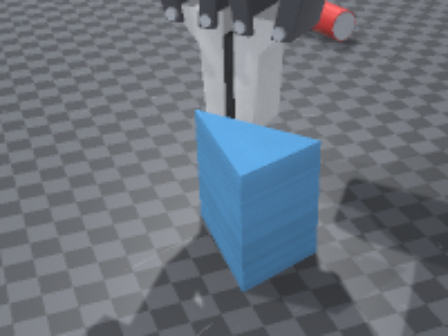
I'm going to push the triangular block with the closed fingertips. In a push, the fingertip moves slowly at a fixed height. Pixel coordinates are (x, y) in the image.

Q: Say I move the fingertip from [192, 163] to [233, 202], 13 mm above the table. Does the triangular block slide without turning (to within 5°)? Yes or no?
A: No
